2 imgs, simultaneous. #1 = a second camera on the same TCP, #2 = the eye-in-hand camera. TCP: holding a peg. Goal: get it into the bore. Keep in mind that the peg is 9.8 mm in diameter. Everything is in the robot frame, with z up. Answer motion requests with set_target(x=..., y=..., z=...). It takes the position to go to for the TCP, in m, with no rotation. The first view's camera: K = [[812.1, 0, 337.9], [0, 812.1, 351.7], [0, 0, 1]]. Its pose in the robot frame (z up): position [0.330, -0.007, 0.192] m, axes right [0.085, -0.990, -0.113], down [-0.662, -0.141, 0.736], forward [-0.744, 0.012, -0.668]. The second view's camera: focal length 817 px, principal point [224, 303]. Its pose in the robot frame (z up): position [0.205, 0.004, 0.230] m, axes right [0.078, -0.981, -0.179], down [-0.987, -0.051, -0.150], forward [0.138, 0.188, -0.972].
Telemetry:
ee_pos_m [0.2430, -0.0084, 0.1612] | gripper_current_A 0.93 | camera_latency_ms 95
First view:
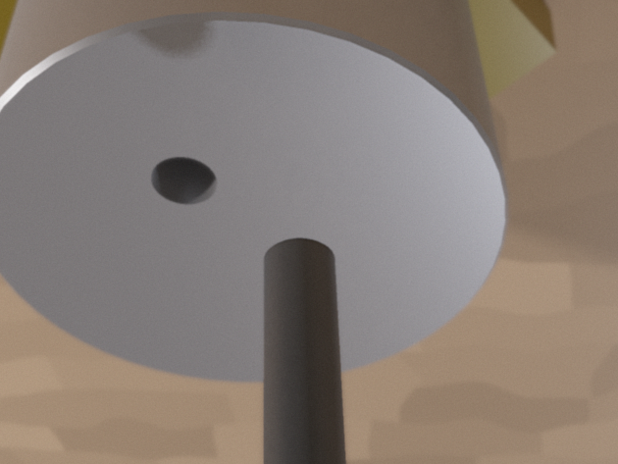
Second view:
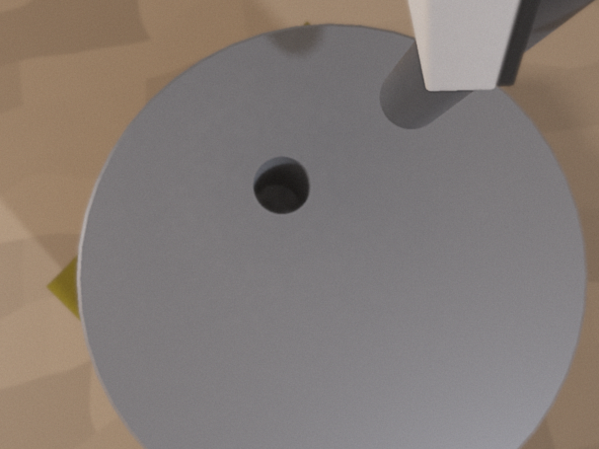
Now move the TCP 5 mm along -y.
set_target(x=0.2430, y=-0.0134, z=0.1612)
